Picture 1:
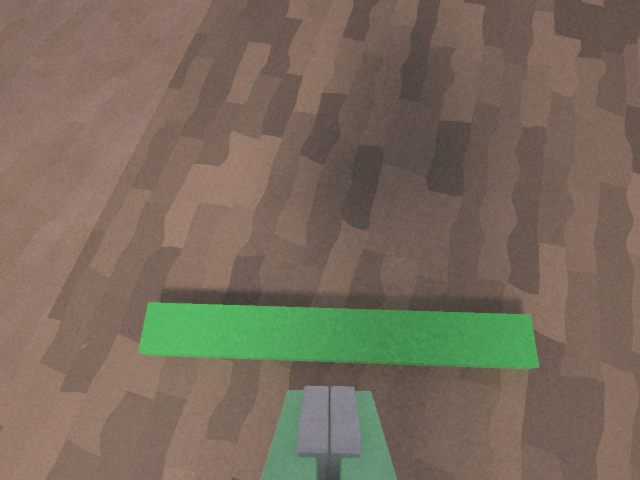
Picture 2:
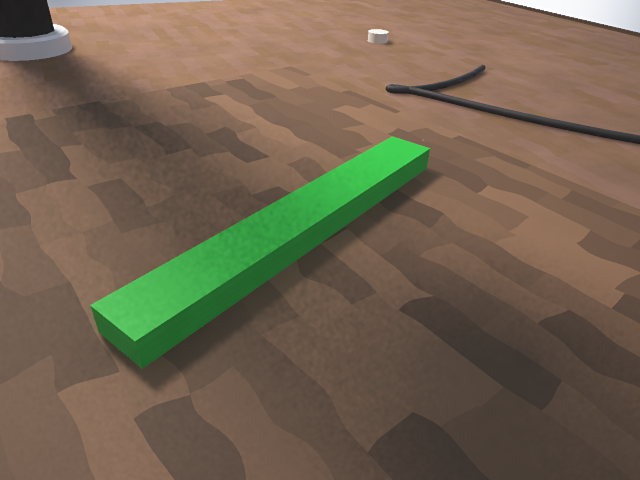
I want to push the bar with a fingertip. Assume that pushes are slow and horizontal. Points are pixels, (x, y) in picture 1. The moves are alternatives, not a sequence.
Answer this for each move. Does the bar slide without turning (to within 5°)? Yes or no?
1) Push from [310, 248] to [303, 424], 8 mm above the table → No
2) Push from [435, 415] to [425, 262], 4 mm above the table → No
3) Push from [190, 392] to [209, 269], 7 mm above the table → No
